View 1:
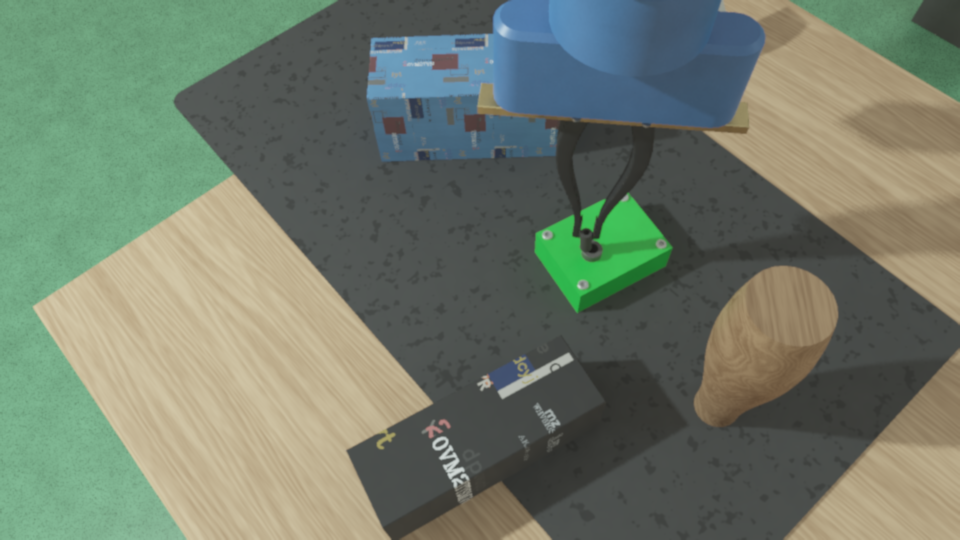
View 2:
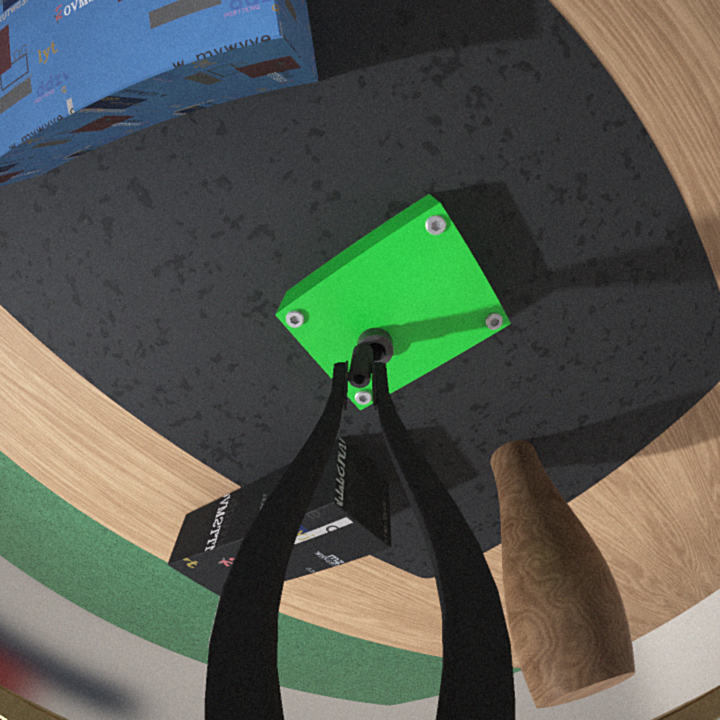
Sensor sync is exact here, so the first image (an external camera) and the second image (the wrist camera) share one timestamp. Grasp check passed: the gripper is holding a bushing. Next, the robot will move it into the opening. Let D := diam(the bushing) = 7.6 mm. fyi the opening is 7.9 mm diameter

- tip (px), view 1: (585, 247)
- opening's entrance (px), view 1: (592, 248)
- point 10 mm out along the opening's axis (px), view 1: (593, 240)
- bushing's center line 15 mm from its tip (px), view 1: (586, 235)
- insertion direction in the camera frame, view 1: [0.03, 0.49, 0.87]
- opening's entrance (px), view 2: (375, 351)
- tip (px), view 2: (362, 352)
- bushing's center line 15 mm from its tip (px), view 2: (359, 374)
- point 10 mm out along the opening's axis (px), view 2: (375, 366)
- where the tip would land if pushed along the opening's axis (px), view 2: (362, 351)
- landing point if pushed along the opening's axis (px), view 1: (585, 247)

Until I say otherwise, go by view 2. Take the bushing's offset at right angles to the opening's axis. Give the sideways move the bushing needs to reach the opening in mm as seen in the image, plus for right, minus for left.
+4.6 mm

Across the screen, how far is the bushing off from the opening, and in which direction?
4.6 mm to the left
